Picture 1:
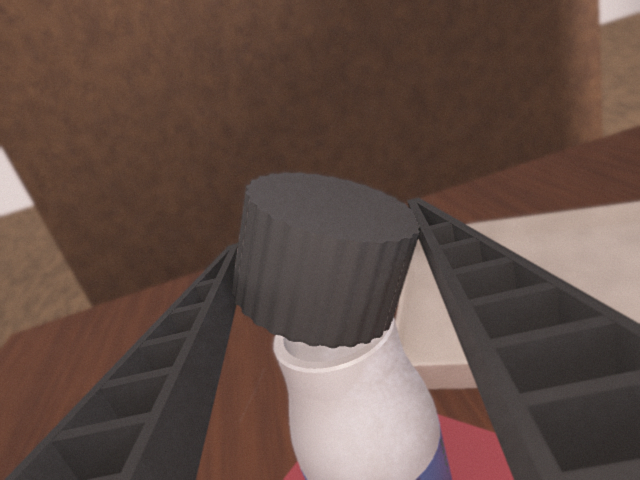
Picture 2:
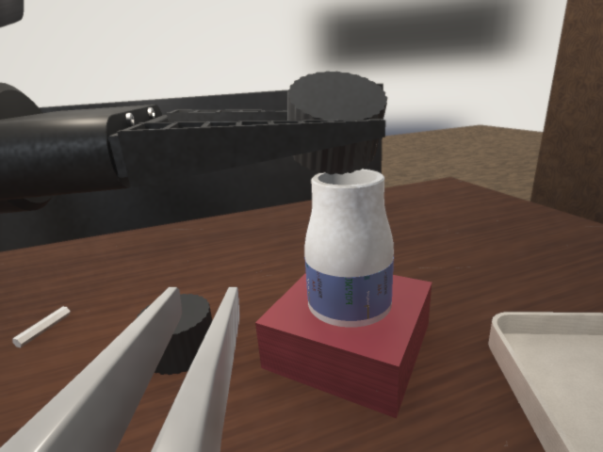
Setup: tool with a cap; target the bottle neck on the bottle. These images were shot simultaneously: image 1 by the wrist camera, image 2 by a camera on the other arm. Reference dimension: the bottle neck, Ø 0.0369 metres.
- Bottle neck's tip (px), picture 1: (332, 326)
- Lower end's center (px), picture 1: (313, 296)
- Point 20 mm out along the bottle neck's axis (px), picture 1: (313, 269)
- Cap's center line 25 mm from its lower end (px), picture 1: (332, 210)
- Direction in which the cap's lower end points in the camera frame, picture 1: [-0.20, 0.89, 0.40]
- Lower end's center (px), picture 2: (331, 145)
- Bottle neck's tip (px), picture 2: (347, 176)
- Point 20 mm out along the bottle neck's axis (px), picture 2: (346, 136)
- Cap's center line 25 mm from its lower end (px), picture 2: (336, 98)
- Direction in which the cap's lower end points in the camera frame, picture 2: [-0.04, 0.67, 0.75]
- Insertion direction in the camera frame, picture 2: [0.06, 0.93, 0.37]
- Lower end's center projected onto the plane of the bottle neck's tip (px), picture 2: (332, 177)
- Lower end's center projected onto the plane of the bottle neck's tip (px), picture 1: (329, 343)
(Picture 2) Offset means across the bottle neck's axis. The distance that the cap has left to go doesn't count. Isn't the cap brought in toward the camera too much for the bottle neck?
Yes
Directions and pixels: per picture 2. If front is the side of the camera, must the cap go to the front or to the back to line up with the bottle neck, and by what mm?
To the back, 0.8 mm.
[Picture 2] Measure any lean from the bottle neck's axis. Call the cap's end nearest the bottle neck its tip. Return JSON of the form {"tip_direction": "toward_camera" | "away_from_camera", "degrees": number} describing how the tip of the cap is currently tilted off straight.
{"tip_direction": "away_from_camera", "degrees": 26}
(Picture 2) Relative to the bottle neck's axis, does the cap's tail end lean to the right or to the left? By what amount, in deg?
Right, 7 degrees
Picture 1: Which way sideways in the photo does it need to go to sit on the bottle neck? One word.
right
